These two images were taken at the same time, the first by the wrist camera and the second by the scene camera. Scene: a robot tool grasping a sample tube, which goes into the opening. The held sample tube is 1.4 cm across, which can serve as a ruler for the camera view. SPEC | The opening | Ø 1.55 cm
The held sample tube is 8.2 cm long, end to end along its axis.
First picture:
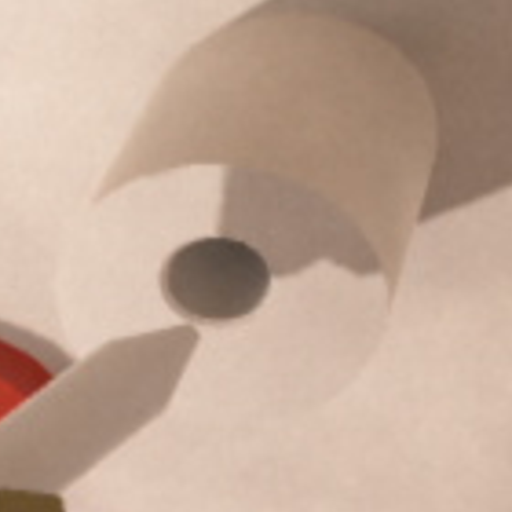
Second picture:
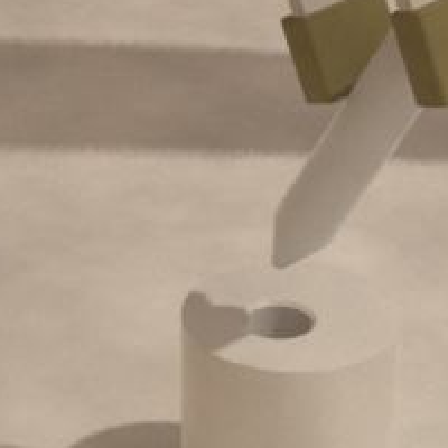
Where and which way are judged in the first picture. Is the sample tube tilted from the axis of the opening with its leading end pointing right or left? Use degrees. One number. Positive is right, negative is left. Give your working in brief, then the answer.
Leading end at [191, 332]
30 mm back along its center line: [45, 445]
If it were straight, that would be at [136, 459]
The difference has a component of 90.7 px left
At about 7.25 px/mm, that's 90.7 / 7.25 = 12.5 mm
Its rear end leans asin(12.5 / 30) = 25° that way, so its leading end points right
=> 25
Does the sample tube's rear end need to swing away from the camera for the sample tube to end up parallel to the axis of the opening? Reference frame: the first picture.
no
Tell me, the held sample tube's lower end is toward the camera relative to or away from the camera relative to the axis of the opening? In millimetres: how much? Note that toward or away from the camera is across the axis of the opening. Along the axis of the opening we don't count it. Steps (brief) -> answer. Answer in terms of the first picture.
The first picture: leading end at [191, 332], opening at [215, 283]
The second picture: leading end at [278, 263], opening at [278, 319]
Let g be the gap along the axis, d the offset away from the first picture's camera, and s the offset to the right in the first picture
s ≈ -0.4 mm
In the first picture it looks 7.9 mm out along the axis: 0.58 g + 0.81 d = 7.9
In the second picture it looks 12.2 mm out along the axis: 0.87 g + 0.27 d + 0.42 s = 12.2
Solving: g = 14.4 mm, d = -0.5 mm
=> toward, 0.5 mm
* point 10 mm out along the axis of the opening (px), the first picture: [200, 319]
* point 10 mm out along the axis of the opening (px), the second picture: [279, 280]
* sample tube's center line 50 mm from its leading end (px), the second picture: [386, 101]
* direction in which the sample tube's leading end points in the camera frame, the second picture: [-0.48, 0.65, 0.60]
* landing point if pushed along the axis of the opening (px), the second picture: [276, 320]
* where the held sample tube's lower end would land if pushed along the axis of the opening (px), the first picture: [214, 279]
